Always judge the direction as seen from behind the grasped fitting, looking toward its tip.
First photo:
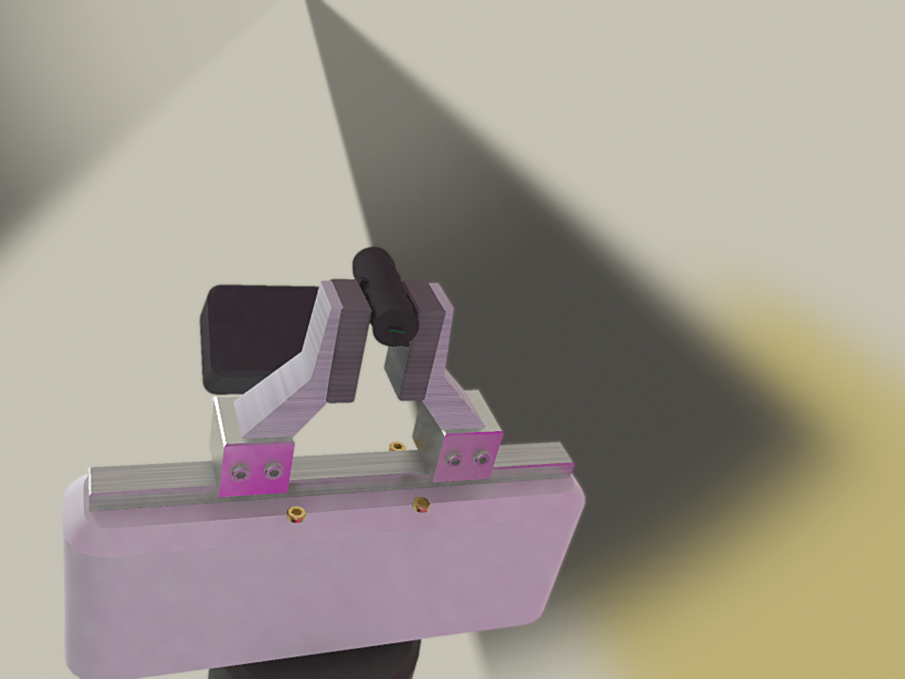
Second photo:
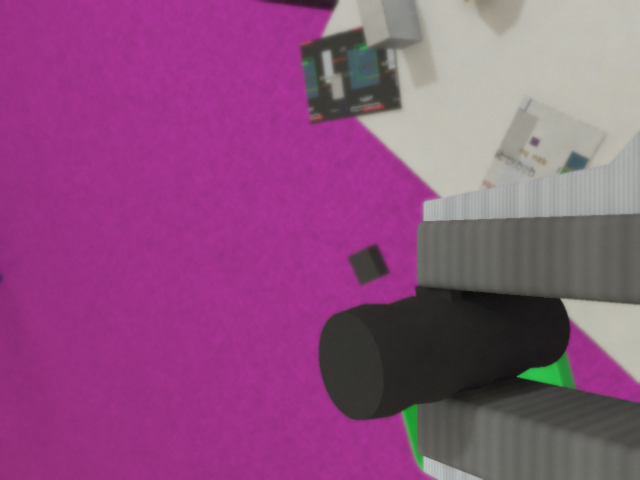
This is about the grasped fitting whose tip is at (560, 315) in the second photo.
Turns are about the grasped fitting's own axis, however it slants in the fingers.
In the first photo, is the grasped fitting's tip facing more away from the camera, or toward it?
toward
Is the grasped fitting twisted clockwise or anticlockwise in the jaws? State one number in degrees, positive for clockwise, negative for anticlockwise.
-9
